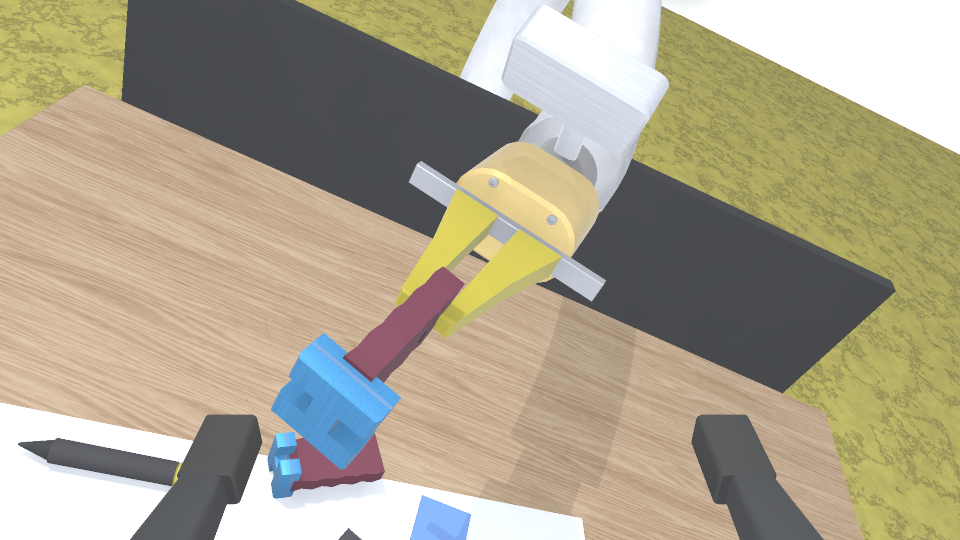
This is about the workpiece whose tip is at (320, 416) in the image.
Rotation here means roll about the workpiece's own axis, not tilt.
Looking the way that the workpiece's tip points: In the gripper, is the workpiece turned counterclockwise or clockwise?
Counterclockwise
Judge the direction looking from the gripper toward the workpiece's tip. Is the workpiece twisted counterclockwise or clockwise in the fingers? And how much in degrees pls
Counterclockwise, 6°
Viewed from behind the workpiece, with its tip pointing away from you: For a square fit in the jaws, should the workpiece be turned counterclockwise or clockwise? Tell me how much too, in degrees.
Clockwise, 6°
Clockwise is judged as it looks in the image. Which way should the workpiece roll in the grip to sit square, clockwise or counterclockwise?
Counterclockwise
